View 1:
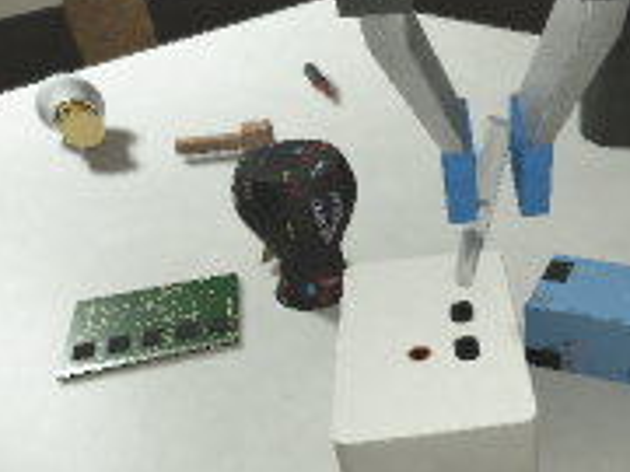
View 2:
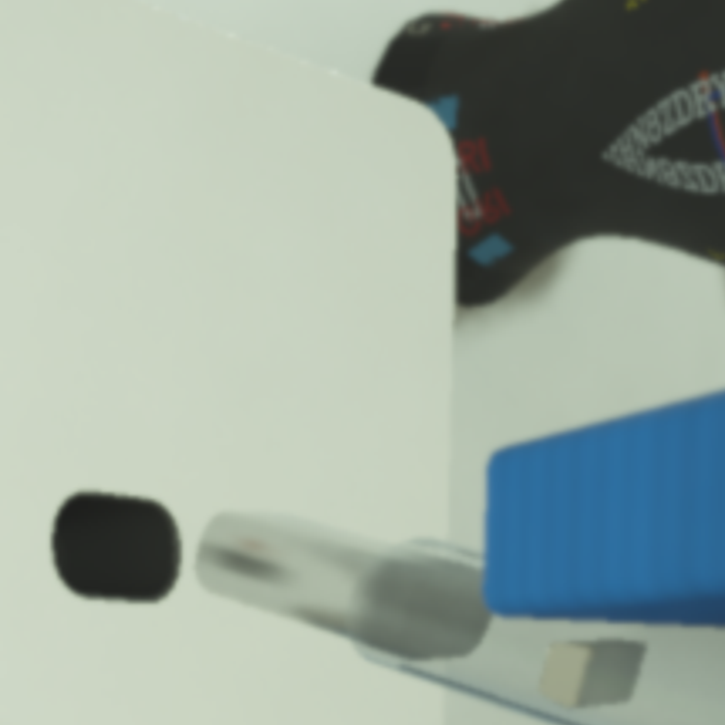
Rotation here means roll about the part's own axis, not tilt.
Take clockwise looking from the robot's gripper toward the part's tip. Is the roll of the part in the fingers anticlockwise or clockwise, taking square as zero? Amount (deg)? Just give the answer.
Anticlockwise, 5°

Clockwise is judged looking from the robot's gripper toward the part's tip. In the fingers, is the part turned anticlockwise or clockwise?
Anticlockwise

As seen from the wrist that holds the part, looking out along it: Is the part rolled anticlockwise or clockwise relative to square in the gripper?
Anticlockwise
